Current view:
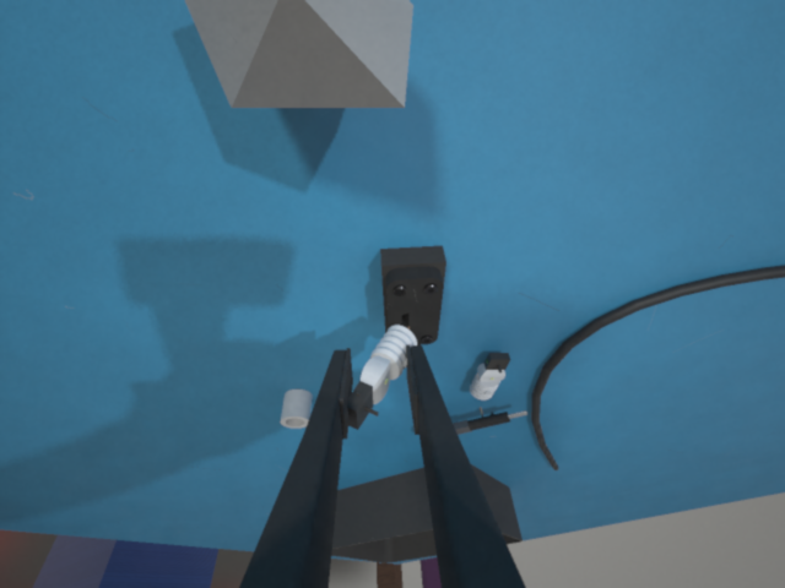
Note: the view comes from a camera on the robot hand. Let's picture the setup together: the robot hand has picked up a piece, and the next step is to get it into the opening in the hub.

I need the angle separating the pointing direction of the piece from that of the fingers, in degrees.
33.8
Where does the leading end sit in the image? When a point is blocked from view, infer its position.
(407, 331)
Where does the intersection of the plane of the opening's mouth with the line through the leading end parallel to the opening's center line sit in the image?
(405, 313)
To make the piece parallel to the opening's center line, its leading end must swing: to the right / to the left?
left
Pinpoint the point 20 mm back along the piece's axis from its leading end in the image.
(385, 364)
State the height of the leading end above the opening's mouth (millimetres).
9.5
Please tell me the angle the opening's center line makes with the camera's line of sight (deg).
51.8
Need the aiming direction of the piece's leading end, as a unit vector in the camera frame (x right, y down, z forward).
[0.44, -0.56, 0.70]
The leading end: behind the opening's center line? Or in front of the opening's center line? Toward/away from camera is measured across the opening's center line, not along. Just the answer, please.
in front
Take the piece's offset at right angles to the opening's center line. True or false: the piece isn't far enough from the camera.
True
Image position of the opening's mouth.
(405, 321)
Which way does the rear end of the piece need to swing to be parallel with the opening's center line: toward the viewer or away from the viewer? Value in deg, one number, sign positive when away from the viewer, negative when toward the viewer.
+11.5
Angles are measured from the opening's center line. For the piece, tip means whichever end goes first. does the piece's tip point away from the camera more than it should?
yes
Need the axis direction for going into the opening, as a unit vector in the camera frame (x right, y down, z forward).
[-0.06, -0.73, 0.68]
